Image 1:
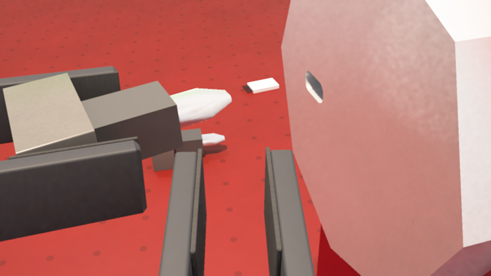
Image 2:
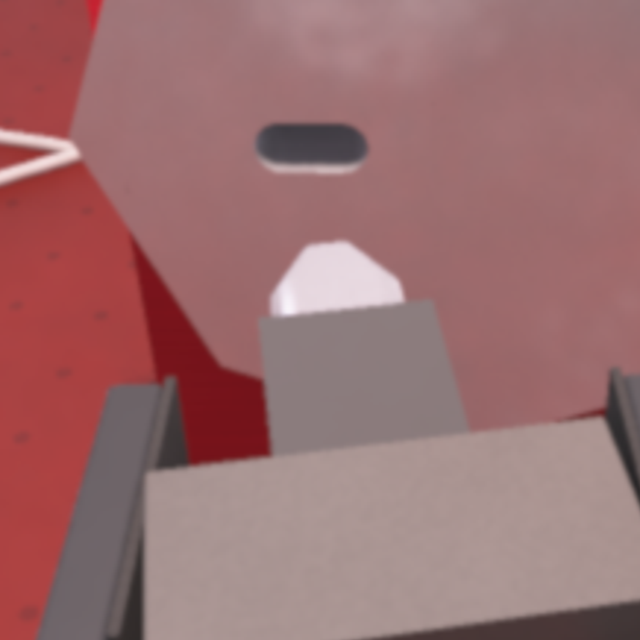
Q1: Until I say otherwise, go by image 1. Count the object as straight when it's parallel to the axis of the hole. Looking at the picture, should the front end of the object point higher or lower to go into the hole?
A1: lower

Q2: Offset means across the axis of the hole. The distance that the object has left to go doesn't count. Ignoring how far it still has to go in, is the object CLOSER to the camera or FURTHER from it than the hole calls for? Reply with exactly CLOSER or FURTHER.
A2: CLOSER

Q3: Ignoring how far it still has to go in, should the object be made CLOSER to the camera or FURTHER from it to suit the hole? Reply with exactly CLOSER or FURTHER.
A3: FURTHER

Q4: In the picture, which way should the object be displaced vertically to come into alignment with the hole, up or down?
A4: Down

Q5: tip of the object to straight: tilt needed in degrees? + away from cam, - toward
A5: -8°
